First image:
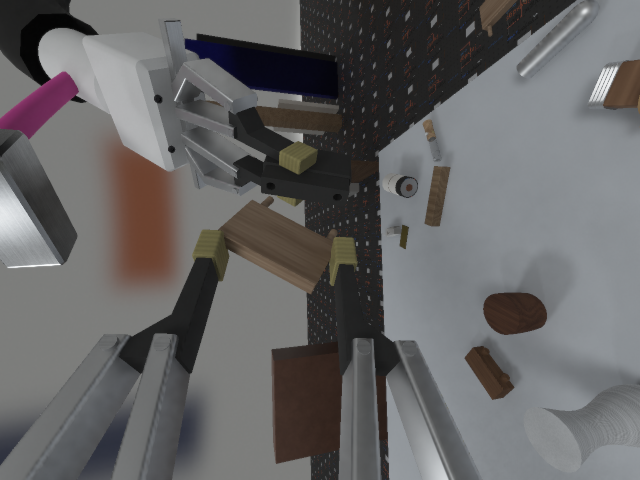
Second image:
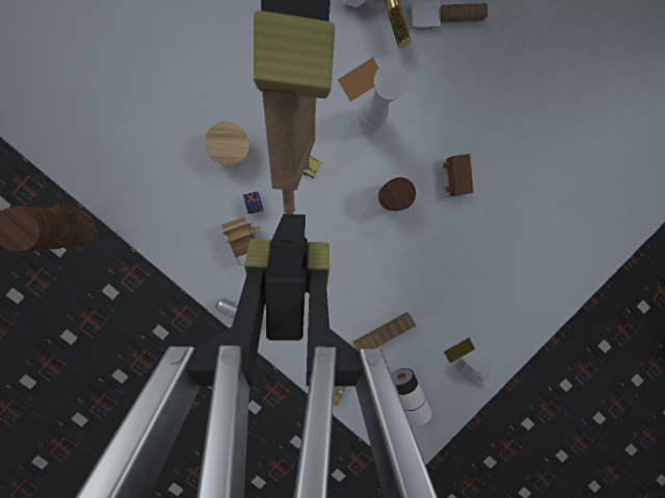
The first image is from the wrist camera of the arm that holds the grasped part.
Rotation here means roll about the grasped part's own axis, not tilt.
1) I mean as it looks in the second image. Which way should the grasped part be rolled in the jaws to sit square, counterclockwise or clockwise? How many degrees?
counterclockwise, 11 degrees
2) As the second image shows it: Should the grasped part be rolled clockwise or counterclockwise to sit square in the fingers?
counterclockwise
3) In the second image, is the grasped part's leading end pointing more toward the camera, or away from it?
away
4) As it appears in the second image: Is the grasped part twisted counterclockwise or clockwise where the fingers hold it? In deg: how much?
clockwise, 11 degrees
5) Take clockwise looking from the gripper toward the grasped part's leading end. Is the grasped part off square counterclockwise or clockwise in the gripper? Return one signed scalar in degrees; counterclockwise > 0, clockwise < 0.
-11
